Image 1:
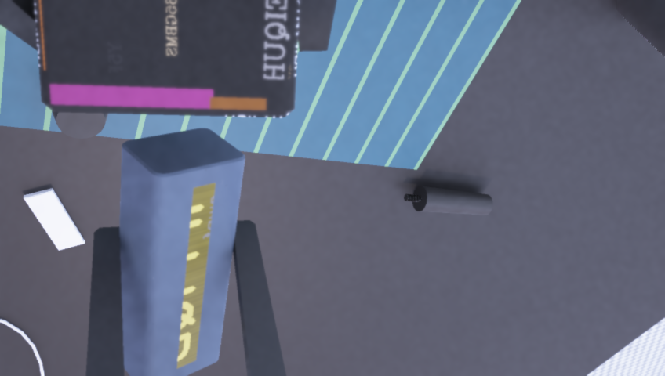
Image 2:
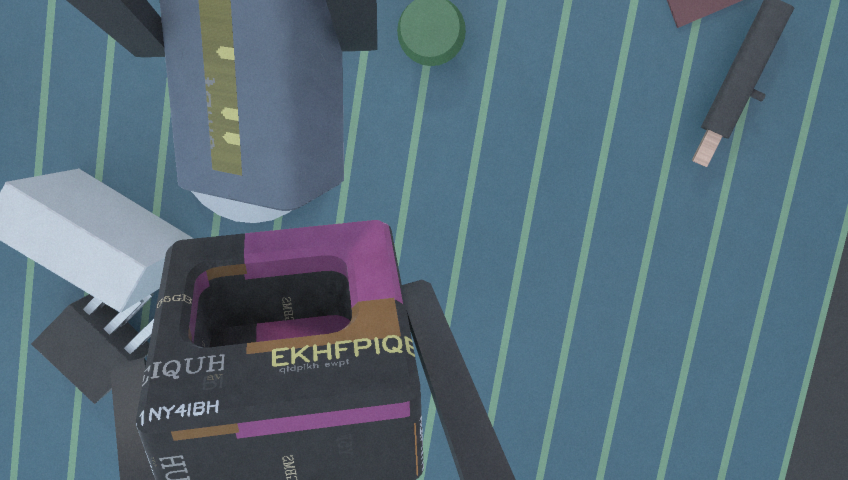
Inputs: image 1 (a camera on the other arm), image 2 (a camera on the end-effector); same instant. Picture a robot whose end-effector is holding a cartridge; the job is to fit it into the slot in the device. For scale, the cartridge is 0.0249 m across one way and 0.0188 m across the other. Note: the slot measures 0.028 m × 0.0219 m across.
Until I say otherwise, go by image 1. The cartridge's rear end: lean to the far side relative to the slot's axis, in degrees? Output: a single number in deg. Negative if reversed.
13
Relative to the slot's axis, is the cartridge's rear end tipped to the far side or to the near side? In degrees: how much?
Far side, 13°
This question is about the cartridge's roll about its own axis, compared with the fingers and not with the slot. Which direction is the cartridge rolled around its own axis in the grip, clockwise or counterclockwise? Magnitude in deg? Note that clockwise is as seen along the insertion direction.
Clockwise, 26°
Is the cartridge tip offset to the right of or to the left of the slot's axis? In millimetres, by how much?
Left, 0.3 mm
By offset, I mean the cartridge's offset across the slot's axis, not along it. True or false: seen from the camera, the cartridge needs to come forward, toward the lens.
True
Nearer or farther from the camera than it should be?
farther
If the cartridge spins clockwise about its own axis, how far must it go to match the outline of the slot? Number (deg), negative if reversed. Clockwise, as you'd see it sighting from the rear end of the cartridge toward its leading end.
-34
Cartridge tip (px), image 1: x=184, y=149
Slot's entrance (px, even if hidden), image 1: x=186, y=91
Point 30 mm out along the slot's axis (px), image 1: x=186, y=222
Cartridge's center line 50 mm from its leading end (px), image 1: x=171, y=310
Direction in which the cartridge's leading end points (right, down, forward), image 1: [0.18, -0.86, -0.47]
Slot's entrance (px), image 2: x=270, y=293
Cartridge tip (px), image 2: x=262, y=184
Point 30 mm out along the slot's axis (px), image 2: x=243, y=146
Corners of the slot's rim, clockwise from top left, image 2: x=195, y=263, x=345, y=247, x=353, y=325, x=184, y=345
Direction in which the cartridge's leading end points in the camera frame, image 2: [-0.03, 0.91, 0.41]
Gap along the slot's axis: 15.6 mm
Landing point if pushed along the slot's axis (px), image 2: x=274, y=253
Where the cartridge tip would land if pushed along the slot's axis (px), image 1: x=184, y=83
